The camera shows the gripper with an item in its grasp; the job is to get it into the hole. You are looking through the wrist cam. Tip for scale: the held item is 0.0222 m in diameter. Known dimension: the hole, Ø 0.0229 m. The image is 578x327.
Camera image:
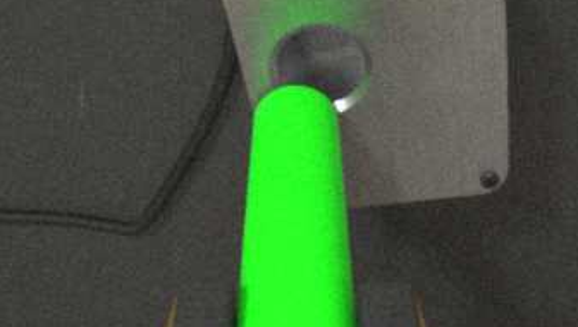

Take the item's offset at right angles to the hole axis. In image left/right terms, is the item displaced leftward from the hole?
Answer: Yes
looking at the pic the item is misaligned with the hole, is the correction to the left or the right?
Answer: to the right
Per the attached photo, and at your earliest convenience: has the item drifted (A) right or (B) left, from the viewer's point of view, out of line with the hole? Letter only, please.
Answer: B
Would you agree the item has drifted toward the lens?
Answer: No
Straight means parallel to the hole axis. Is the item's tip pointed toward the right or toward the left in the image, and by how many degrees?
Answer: Toward the left, 3°
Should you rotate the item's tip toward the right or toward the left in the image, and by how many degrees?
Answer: Toward the right, 3°
